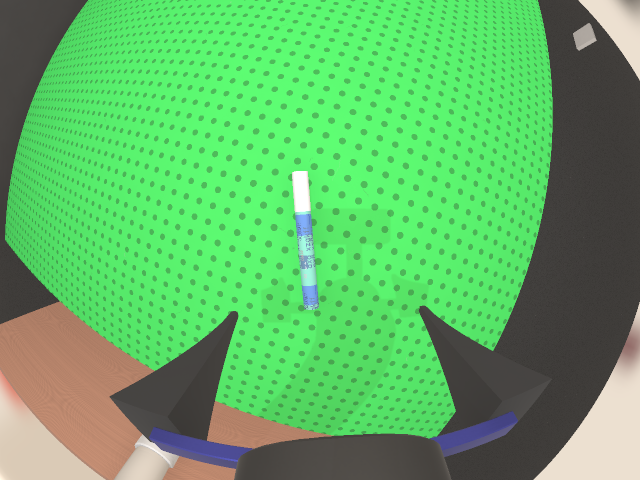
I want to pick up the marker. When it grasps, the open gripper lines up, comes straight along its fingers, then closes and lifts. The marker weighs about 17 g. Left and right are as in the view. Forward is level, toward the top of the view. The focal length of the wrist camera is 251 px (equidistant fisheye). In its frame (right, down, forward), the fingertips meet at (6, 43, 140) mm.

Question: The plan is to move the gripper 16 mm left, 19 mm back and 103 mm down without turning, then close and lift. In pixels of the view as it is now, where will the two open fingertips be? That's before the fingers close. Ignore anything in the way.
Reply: (255, 292) and (363, 290)

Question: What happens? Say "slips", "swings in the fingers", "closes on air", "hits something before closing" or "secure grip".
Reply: closes on air
